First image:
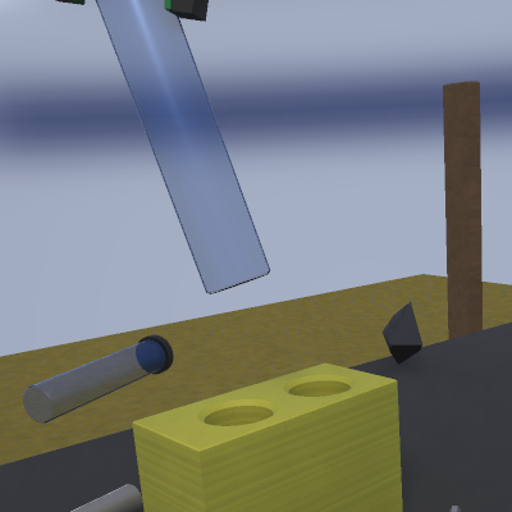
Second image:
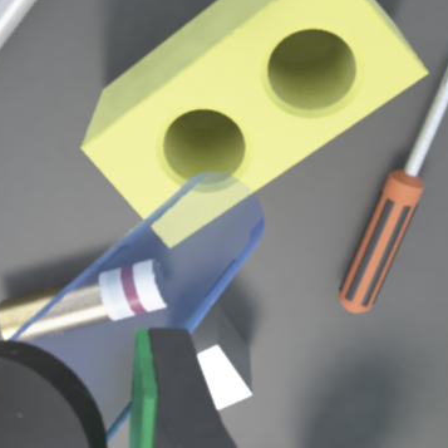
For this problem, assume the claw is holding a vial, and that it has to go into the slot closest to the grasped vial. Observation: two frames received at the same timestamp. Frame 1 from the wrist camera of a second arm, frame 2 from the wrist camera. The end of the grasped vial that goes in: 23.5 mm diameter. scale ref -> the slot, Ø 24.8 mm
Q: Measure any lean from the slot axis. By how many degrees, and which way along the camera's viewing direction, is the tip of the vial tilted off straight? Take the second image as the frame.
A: 6.2° away from the camera
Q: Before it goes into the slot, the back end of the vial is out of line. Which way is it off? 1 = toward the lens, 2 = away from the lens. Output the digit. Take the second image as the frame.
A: 1
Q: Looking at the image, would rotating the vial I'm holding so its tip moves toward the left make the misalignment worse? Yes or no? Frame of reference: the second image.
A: No
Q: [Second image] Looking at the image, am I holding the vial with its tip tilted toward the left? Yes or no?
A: No
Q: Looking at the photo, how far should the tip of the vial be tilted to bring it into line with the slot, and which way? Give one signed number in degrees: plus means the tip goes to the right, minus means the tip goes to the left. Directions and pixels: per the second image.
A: -15.6°
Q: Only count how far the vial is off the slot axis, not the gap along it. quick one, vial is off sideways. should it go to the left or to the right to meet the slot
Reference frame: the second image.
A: to the left
